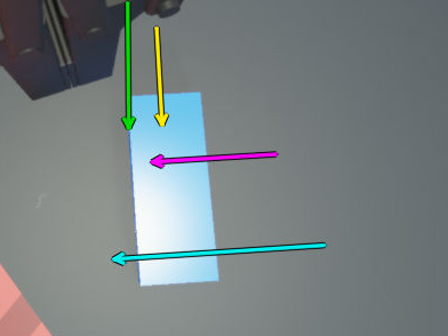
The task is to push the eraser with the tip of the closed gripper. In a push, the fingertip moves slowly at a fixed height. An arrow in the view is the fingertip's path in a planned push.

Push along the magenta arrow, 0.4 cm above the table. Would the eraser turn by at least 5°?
Yes.

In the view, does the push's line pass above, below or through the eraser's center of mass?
Above it

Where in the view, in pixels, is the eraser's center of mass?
(169, 187)

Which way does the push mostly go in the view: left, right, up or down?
left

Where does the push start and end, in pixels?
From (275, 154) to (152, 161)
